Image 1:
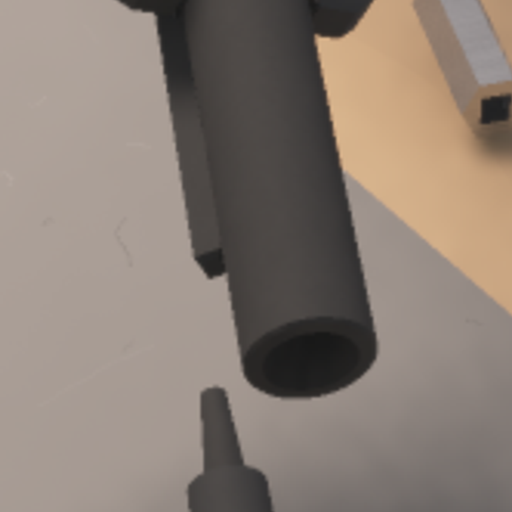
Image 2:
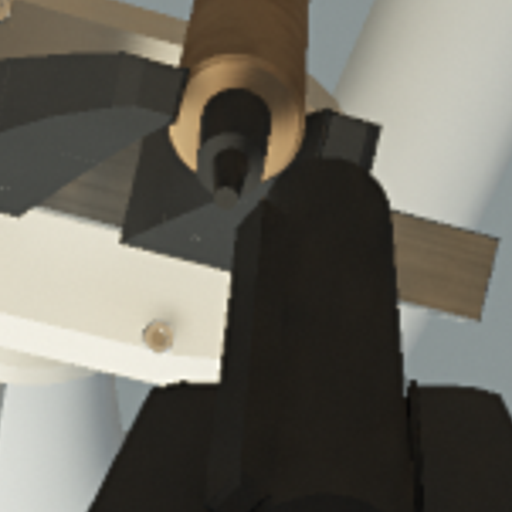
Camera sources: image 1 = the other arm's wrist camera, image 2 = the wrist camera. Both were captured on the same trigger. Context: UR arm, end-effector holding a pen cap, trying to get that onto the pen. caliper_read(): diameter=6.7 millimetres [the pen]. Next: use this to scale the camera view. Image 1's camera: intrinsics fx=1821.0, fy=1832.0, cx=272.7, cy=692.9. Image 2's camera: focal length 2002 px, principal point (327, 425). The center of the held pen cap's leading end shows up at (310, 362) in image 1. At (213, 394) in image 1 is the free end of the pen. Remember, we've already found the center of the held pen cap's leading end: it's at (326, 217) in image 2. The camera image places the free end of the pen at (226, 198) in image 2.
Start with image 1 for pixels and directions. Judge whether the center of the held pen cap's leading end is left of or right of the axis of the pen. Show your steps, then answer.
Leading end at (310, 362), pen at (213, 394)
Gap along the axis ≈ 3.4 mm
Pushed straight on, it lands at (317, 399)
Its miss has a component of 102.4 px right
Scale that way ≈ 13.07 px/mm
Offset = 102.4 / 13.07 = 7.8 mm
So: Right
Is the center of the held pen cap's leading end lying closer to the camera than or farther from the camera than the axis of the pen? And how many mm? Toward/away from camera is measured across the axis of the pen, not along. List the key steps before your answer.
Image 1: leading end at (310, 362), pen at (213, 394)
Image 2: leading end at (326, 217), pen at (226, 198)
Let g be the gap along the axis, d the offset away from image 1's camera, and s the offset to the right in image 1
s ≈ 7.8 mm
In image 1 it looks 1.3 mm out along the axis: 0.84 g - 0.54 d + 0.02 s = 1.3
In image 2 it looks 0.4 mm out along the axis: 0.35 g - 0.9 d + 0.27 s = 0.4
Solving: g = 3.4 mm, d = 3.2 mm
So: Farther, 3.2 mm
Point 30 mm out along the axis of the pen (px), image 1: (165, 84)
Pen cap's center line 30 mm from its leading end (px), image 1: (255, 65)
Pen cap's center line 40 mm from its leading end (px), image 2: (325, 435)
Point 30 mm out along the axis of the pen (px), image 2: (206, 348)
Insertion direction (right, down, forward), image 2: [0.00, -0.45, 0.89]
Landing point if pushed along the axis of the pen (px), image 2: (326, 203)
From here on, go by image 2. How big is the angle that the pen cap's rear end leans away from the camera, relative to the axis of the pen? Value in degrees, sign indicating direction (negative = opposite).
-1
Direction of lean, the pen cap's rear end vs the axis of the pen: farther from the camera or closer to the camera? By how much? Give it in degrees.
Closer, 1°
